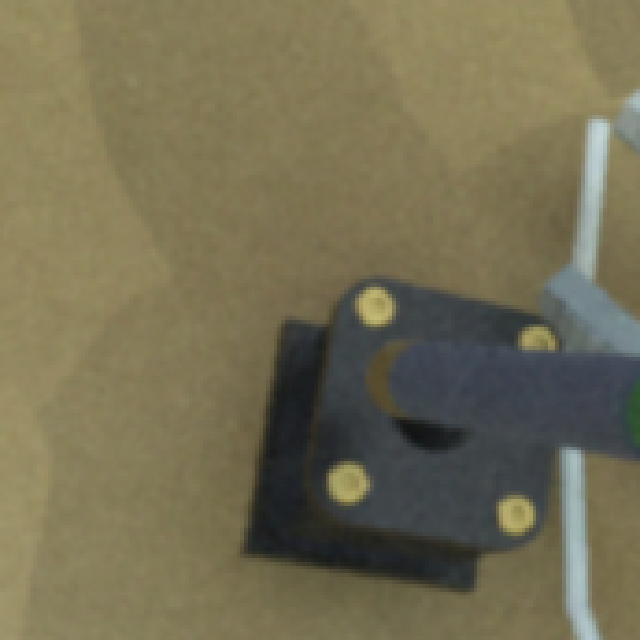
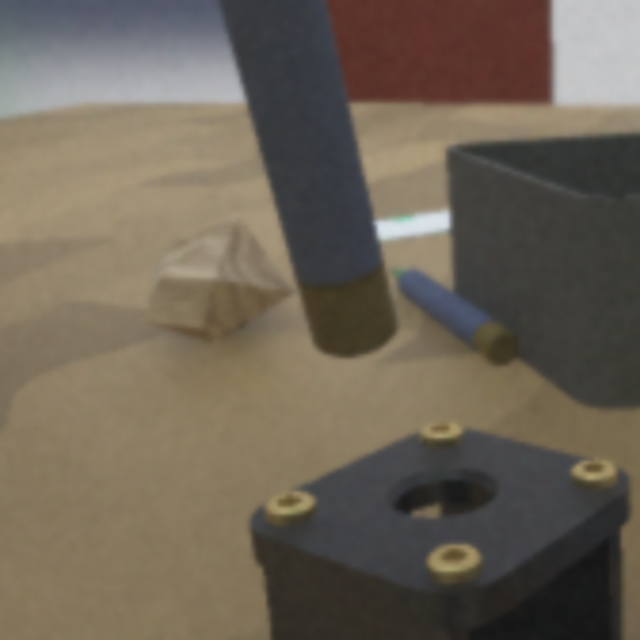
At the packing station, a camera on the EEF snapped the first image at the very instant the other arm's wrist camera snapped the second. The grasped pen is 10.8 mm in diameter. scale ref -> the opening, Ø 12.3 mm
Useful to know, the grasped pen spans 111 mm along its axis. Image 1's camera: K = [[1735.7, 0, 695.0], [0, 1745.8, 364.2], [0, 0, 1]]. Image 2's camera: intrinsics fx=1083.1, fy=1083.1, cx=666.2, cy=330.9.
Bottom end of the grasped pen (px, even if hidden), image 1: x=401, y=377
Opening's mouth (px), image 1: x=434, y=405
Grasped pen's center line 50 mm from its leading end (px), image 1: x=533, y=395
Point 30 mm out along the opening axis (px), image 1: x=499, y=361
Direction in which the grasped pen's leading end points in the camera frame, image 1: [-0.46, -0.03, 0.89]
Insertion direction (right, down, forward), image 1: [-0.43, 0.23, 0.87]
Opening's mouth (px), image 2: x=443, y=491
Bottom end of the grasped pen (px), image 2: x=357, y=339
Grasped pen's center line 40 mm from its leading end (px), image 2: x=280, y=29
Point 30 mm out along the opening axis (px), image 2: x=429, y=268
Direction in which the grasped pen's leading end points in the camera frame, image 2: [0.06, 0.85, 0.52]
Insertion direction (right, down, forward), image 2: [0.00, 0.96, 0.29]
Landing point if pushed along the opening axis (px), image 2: x=369, y=480
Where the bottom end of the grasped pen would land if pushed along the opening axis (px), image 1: x=364, y=406
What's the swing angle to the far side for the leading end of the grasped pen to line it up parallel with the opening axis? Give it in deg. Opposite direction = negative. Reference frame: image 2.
-13
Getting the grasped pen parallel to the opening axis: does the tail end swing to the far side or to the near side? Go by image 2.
Far side
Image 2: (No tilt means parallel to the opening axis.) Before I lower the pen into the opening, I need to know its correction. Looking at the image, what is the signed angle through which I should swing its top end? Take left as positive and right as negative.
-7°
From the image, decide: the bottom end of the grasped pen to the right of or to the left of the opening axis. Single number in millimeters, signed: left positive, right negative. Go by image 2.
9.4
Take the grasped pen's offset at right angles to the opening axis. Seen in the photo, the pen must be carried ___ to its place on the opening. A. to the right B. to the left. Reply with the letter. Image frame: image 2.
A
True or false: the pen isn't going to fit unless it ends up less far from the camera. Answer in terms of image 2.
True
